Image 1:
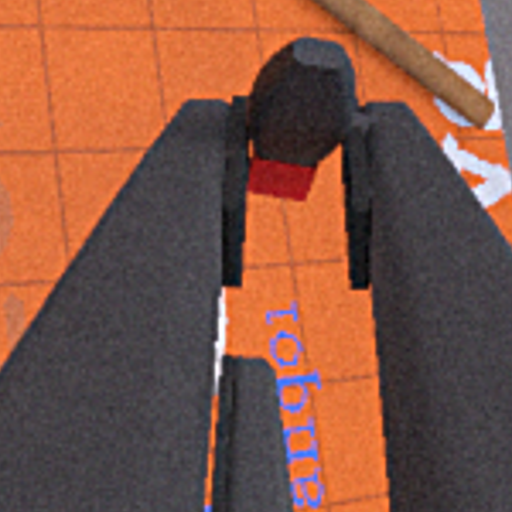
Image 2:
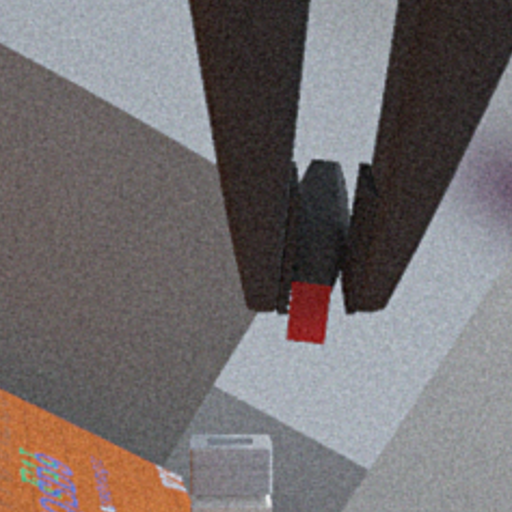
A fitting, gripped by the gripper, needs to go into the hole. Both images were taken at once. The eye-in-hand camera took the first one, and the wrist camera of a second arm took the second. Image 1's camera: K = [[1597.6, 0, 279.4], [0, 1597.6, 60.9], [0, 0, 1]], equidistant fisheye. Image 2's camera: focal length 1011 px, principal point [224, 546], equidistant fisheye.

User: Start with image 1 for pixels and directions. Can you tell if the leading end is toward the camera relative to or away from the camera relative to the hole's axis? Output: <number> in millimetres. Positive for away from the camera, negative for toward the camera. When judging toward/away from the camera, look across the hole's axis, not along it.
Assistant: 7

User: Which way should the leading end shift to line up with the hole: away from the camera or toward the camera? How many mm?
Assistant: toward, 7 mm

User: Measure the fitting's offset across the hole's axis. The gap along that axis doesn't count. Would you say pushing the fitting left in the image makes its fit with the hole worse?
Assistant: No

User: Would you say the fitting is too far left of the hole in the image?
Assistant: No

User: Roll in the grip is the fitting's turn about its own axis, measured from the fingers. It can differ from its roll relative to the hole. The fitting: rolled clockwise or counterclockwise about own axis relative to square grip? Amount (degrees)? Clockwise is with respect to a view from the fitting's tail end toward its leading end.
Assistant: clockwise, 7.0°

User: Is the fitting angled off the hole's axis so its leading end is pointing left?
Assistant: yes

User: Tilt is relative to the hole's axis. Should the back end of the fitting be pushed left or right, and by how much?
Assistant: Left, 7.1°

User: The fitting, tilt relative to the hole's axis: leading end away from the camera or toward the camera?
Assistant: toward

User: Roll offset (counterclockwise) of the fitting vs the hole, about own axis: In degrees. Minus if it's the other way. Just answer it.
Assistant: -4.1
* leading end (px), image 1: [277, 177]
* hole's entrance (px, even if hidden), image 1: [161, 301]
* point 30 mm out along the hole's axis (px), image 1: [135, 205]
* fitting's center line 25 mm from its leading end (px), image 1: [318, 53]
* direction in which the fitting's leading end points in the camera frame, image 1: [-0.12, 0.43, 0.89]
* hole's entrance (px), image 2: [230, 441]
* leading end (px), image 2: [304, 342]
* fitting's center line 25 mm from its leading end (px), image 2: [325, 163]
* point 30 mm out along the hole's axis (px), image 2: [229, 209]
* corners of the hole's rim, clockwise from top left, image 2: [207, 437], [252, 437], [254, 444], [207, 444]
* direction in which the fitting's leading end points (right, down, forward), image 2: [-0.11, 0.96, 0.24]
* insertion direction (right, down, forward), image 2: [0.00, 0.95, 0.30]
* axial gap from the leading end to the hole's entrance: 12 mm
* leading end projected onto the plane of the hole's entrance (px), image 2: [303, 428]
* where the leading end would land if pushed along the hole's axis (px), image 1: [277, 217]

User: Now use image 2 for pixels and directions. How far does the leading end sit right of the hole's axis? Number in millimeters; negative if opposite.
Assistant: 10
